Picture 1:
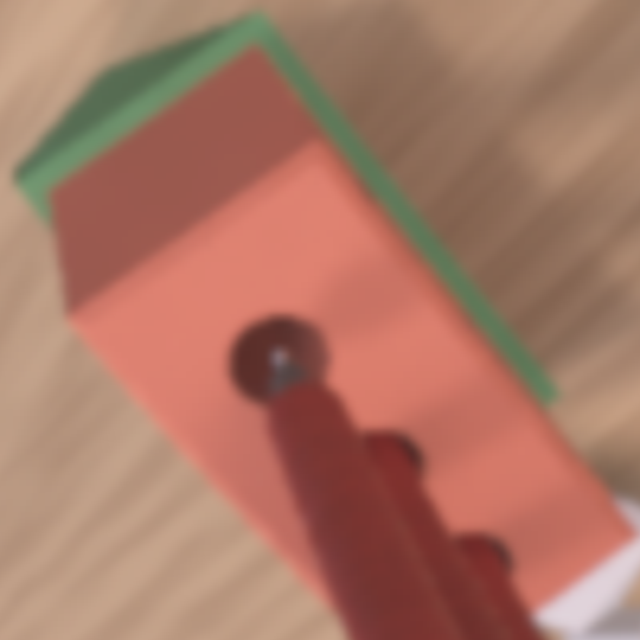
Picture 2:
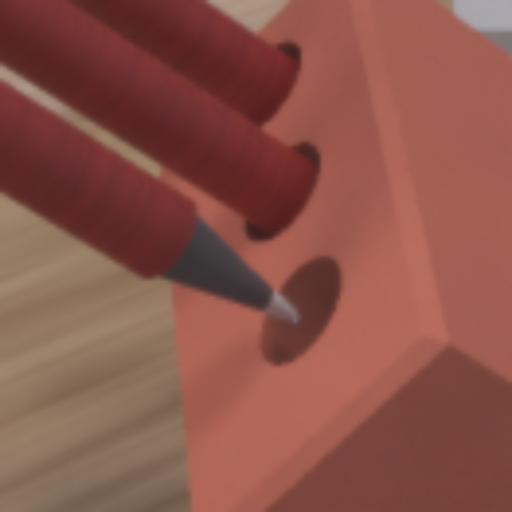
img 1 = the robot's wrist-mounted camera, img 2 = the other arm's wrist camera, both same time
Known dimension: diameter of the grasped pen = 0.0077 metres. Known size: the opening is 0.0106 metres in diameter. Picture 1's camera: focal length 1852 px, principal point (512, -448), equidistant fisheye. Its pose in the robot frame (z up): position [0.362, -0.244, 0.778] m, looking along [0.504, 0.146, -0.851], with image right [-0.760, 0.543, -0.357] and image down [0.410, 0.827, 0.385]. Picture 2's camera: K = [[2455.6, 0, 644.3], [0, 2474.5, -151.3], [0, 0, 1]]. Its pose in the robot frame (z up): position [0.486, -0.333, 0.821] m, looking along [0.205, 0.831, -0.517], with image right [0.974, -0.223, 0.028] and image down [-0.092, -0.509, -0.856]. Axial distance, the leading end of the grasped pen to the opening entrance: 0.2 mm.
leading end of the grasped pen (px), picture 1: (279, 354)
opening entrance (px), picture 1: (279, 361)
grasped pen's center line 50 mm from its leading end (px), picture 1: (390, 612)
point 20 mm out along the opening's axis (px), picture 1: (316, 449)
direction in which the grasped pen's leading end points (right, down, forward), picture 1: [-0.28, 0.01, 0.96]
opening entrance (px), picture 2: (300, 310)
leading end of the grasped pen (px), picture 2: (296, 318)
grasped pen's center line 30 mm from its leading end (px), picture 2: (27, 152)
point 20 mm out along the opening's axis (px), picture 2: (126, 203)
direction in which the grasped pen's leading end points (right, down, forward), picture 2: [0.66, 0.55, 0.51]
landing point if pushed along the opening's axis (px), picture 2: (297, 319)
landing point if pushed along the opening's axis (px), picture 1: (279, 353)
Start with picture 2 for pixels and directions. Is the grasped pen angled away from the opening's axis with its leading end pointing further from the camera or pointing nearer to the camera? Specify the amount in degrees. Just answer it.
0°
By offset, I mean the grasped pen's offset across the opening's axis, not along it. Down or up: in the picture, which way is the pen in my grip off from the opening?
down
